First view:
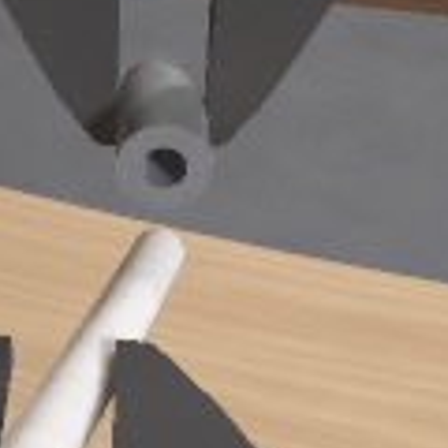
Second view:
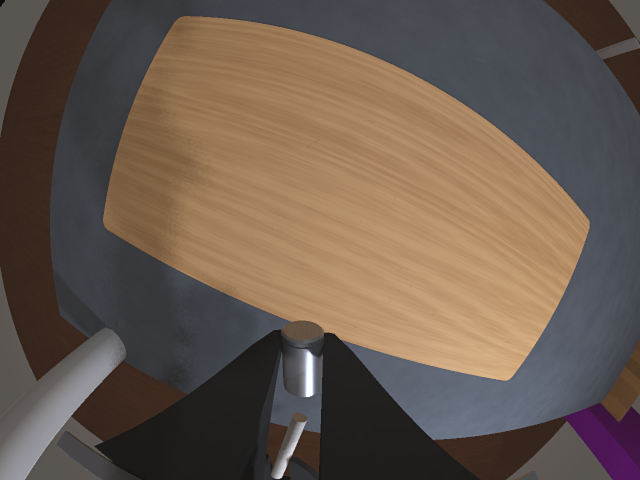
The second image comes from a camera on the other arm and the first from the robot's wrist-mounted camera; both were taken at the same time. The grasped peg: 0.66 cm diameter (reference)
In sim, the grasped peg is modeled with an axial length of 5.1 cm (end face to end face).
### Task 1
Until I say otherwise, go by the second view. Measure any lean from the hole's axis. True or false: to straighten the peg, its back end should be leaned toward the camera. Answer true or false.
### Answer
false

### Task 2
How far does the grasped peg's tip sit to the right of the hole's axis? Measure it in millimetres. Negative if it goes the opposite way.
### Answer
-1.2

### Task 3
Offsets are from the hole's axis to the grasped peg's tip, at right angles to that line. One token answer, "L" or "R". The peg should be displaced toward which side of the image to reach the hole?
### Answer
R

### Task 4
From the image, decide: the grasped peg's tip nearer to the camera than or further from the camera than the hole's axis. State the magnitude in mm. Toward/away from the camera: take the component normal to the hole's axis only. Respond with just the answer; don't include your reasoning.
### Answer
nearer, 0.1 mm
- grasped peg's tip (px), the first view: x=158, y=251
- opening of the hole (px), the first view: x=164, y=168
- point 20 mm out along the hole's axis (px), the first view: x=167, y=244
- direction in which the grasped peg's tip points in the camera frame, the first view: [0.27, -0.18, 0.95]
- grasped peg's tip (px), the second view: x=299, y=417
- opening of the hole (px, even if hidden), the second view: x=302, y=384
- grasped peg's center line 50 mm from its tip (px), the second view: x=276, y=473
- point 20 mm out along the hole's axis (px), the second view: x=302, y=414
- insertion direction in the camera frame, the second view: [0.04, -0.98, -0.21]
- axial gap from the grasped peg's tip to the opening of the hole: 21.9 mm
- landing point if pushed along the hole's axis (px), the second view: x=299, y=384
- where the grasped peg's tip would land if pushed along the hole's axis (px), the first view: x=156, y=167
